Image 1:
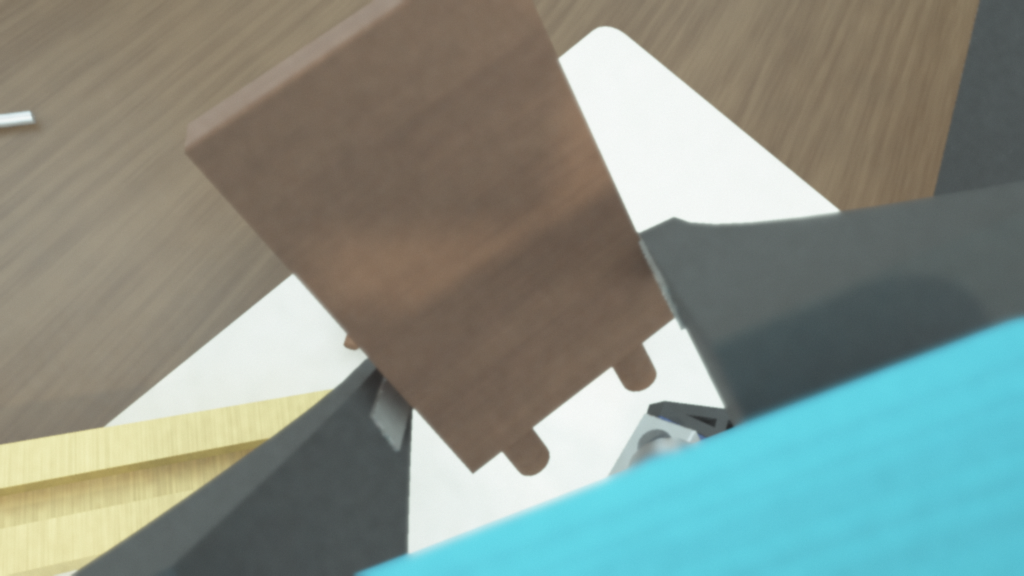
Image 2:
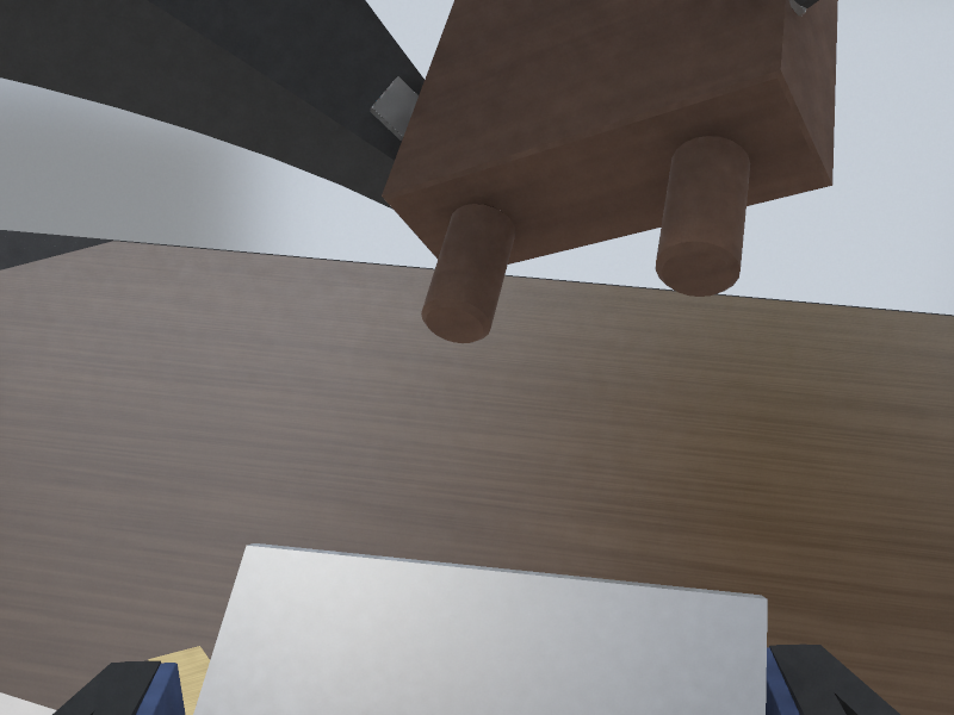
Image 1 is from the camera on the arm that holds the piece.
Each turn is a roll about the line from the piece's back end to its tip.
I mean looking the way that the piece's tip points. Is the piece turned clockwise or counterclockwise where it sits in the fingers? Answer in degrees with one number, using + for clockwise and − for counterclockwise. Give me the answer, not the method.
-20.6
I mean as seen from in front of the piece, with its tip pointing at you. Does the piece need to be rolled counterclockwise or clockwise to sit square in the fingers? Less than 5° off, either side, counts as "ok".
counterclockwise
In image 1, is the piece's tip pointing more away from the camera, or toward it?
away
